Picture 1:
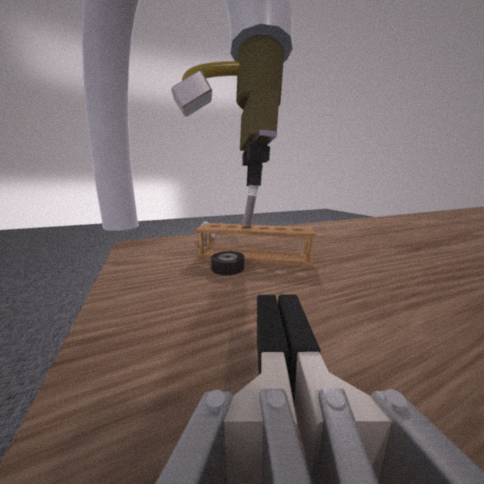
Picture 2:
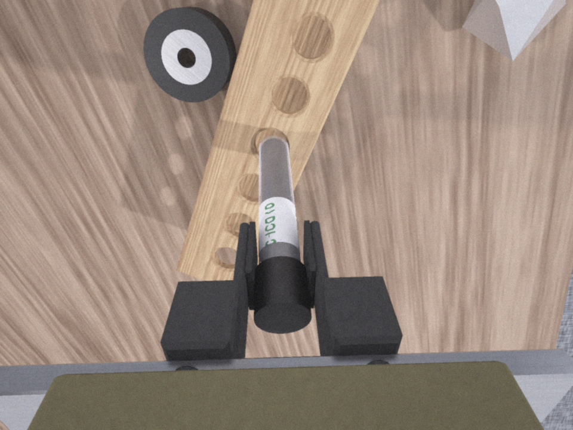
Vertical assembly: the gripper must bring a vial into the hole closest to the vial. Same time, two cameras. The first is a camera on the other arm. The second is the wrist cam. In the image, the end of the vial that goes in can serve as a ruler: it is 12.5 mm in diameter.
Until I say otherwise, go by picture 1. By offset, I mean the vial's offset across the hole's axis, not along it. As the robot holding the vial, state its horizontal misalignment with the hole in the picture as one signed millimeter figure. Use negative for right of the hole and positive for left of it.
+0.7 mm

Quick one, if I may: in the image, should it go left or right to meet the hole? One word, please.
right

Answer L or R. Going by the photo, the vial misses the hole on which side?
L

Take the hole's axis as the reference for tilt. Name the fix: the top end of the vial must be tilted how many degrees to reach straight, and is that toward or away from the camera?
10.2 degrees toward the camera

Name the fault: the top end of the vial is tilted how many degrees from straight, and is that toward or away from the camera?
10.2 degrees away from the camera

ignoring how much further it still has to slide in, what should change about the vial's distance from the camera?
make it closer

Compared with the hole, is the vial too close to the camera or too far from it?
Too far

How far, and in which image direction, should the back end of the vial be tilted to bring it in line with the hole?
9.7° to the left

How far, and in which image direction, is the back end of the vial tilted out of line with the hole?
9.7° to the right
